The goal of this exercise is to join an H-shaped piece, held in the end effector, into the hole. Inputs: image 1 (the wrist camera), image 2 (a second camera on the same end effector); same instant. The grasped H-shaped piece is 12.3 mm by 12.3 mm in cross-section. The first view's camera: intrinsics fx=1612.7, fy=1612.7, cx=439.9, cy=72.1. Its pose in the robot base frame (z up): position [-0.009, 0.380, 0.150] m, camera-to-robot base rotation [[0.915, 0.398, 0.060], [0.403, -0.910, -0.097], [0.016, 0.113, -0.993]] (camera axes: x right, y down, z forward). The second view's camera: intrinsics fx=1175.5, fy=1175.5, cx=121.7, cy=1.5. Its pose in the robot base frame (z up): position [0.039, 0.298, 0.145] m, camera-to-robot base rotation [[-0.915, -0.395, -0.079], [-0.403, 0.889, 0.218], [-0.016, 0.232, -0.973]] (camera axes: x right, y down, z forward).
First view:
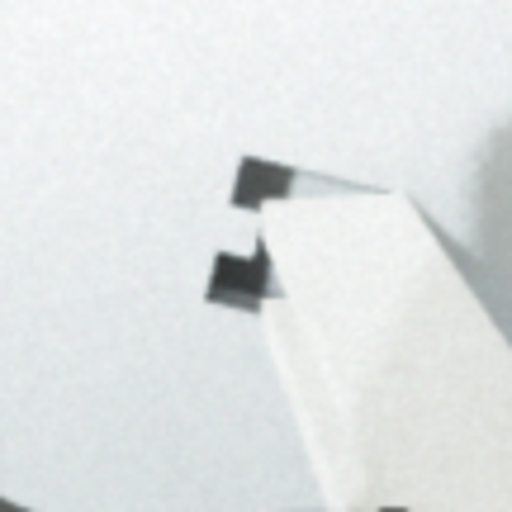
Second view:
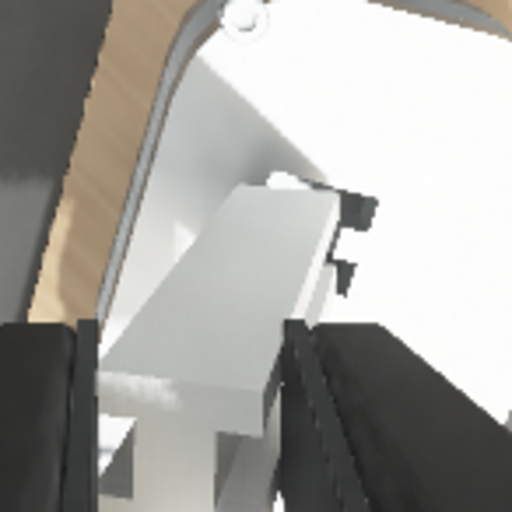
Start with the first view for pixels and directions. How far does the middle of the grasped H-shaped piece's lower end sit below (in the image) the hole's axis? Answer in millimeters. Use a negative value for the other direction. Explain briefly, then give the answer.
Leading end at (333, 262), hole at (298, 246)
Gap along the axis ≈ 2.7 mm
Pushed straight in, it lands at (334, 256)
Its miss has a component of 9.2 px toward the bottom of the picture
Scale that way ≈ 10.95 px/mm
Offset = 9.2 / 10.95 = 0.8 mm
Answer: 0.8
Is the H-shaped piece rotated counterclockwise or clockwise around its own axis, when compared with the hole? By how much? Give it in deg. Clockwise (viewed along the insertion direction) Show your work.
Across its leading end, its midline runs from (263, 268) to (400, 257)
Matched to the hole, that would run from (266, 251) to (398, 274)
So it's rolled about 15° counterclockwise
Answer: 15° counterclockwise
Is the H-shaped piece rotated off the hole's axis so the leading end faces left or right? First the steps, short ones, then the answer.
Leading end at (333, 262)
30 mm back along its center line: (416, 425)
If it were straight, that would be at (311, 362)
The difference has a component of 104.2 px right
At about 14.27 px/mm, that's 104.2 / 14.27 = 7.3 mm
Its back end leans asin(7.3 / 30) = 14° that way, so its leading end points left
Answer: left
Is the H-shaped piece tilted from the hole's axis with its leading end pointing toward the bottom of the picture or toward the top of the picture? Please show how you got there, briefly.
Leading end at (333, 262)
30 mm back along its center line: (416, 425)
If it were straight, that would be at (311, 362)
The difference has a component of 69.4 px toward the bottom of the picture
At about 13.84 px/mm, that's 69.4 / 13.84 = 5.0 mm
Its back end leans asin(5.0 / 30) = 10° that way, so its leading end points toward the top of the picture
Answer: up
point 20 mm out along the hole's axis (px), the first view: (279, 304)
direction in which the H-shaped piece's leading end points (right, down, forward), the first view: [-0.26, -0.27, 0.93]
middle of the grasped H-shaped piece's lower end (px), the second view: (286, 237)
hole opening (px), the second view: (309, 234)
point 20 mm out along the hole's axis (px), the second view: (335, 313)
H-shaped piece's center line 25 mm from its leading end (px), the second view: (256, 299)
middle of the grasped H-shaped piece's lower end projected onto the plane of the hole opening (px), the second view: (283, 228)
